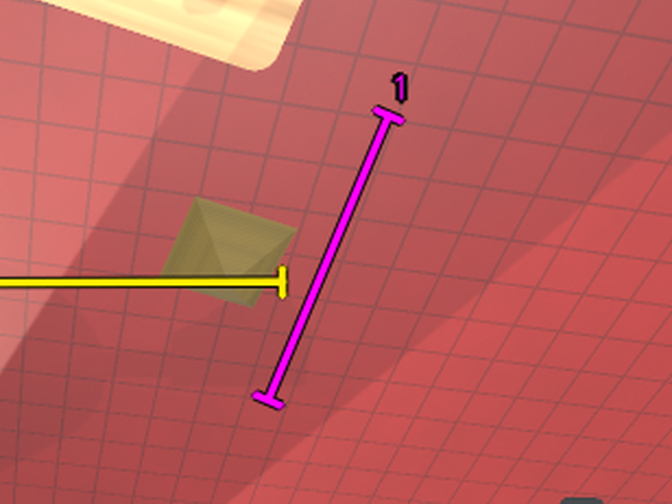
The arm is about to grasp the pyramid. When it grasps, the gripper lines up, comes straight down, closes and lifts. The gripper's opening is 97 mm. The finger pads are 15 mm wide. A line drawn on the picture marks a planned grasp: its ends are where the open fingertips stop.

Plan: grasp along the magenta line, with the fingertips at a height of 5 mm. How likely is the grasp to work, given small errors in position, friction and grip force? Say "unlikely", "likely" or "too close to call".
unlikely
